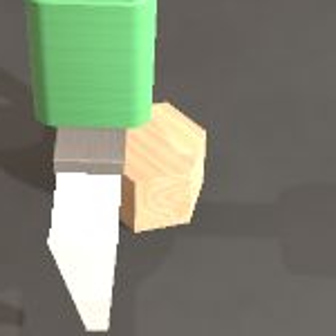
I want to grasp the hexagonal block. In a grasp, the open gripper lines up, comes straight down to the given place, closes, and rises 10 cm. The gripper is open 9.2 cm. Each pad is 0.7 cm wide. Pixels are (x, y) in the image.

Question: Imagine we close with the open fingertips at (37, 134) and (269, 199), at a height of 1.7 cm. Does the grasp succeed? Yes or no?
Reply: Yes
